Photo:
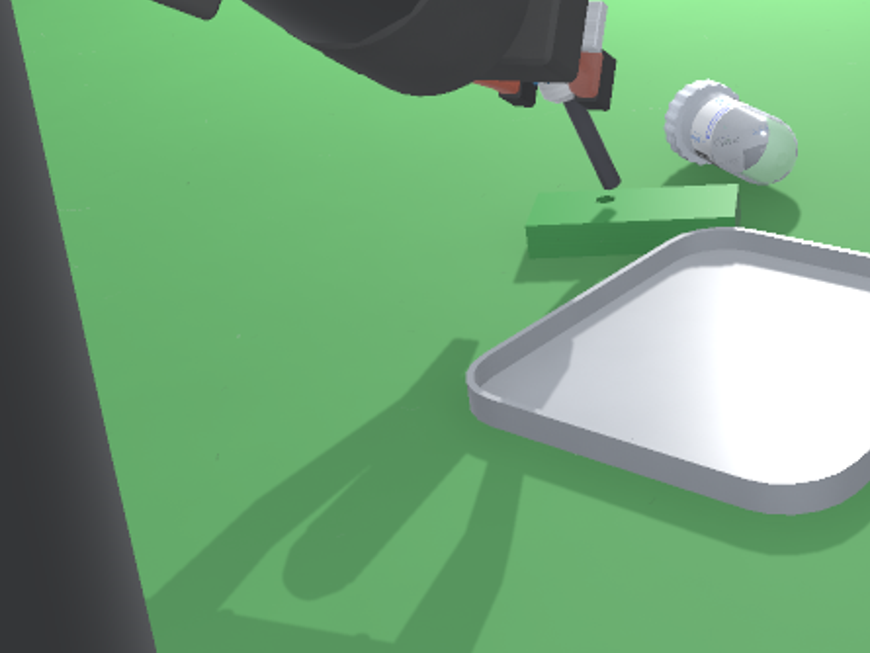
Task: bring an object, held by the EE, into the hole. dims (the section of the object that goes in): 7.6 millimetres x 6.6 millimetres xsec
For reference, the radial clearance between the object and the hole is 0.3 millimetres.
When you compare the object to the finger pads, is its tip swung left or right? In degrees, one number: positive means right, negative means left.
17

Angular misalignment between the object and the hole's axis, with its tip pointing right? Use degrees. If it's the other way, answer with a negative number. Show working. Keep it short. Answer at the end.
Tip at (613, 186)
30 mm back along its center line: (581, 119)
If it were straight, that would be at (605, 113)
The difference has a component of 24.8 px left
At about 2.62 px/mm, that's 24.8 / 2.62 = 9.5 mm
Its top leans asin(9.5 / 30) = 18° that way, so its tip points right
Answer: 18

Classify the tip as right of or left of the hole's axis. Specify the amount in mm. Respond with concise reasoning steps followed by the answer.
Tip at (613, 186), hole at (605, 199)
Gap along the axis ≈ 6.4 mm
Pushed straight in, it lands at (614, 201)
Its miss has a component of 9.0 px right
Scale that way ≈ 2.56 px/mm
Offset = 9.0 / 2.56 = 3.5 mm
Answer: right, 3.5 mm

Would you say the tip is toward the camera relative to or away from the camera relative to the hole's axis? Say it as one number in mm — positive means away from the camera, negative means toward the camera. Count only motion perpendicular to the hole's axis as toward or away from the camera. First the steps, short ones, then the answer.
Tip at (613, 186), hole at (605, 199)
Gap along the axis ≈ 6.4 mm
Pushed straight in, it lands at (614, 201)
Its miss has a component of 2.9 px toward the camera
Scale that way ≈ 0.96 px/mm
Offset = 2.9 / 0.96 = 3.0 mm
Answer: -3.0

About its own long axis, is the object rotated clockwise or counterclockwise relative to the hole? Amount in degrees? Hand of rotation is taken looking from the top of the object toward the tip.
Can't tell exactly from this view: probably between 53° clockwise and 6° clockwise. A closer look or another angle would help.
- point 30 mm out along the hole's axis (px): (597, 127)
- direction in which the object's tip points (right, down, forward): [0.40, 0.84, 0.37]
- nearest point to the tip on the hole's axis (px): (603, 184)
